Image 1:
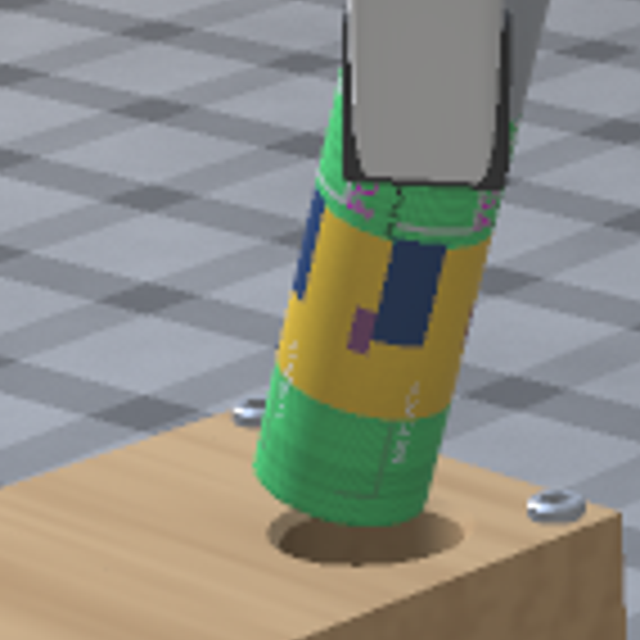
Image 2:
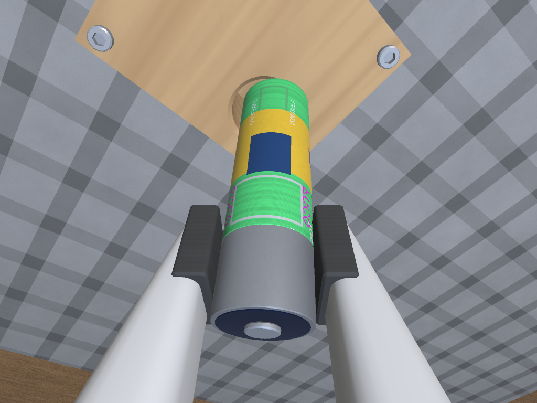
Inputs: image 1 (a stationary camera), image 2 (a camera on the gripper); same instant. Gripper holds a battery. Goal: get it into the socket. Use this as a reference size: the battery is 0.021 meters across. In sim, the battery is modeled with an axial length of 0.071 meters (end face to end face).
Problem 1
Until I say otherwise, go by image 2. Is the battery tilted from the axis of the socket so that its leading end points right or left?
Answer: Right
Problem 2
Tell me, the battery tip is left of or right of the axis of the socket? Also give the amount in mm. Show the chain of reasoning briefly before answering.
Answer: Leading end at [275, 106], socket at [264, 112]
Gap along the axis ≈ 4.4 mm
Pushed straight in, it lands at [274, 101]
Its miss has a component of 12.5 px right
Scale that way ≈ 2.97 px/mm
Offset = 12.5 / 2.97 = 4.2 mm
=> Right, 4.2 mm
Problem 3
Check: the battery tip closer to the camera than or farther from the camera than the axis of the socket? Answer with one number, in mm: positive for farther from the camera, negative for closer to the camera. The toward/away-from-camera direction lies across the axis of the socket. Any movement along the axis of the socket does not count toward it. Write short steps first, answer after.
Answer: Image 2: leading end at [275, 106], socket at [264, 112]
Image 1: leading end at [339, 483], socket at [371, 528]
Let g be the gap along the axis, d the offset away from image 2's camera, and s the offset to the right in image 2
s ≈ 4.2 mm
In image 2 it looks -1.4 mm out along the axis: 0.37 g + 0.93 d - 0.04 s = -1.4
In image 1 it looks 5.5 mm out along the axis: 0.93 g + 0.02 d + 0.35 s = 5.5
Solving: g = 4.4 mm, d = -3.1 mm
=> -3.1
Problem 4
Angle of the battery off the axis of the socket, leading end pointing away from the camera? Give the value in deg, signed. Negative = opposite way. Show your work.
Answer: Leading end at [275, 106]
50 mm back along its center line: [267, 239]
If it were straight, that would be at [296, 196]
The difference has a component of 43.6 px farther from the camera
At about 3.5 px/mm, that's 43.6 / 3.5 = 12.5 mm
Its back end leans asin(12.5 / 50) = 14° that way, so its leading end points closer to the camera
=> -14
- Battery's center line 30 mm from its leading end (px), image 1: [392, 261]
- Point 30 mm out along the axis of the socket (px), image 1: [355, 287]
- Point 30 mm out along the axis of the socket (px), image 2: [270, 155]
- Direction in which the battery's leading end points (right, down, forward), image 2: [0.05, -0.79, 0.61]
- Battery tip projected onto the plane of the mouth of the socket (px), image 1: [342, 518]
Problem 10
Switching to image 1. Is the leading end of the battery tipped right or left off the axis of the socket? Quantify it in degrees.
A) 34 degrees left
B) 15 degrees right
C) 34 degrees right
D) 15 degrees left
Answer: D
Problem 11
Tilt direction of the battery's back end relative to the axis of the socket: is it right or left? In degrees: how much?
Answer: Right, 15 degrees
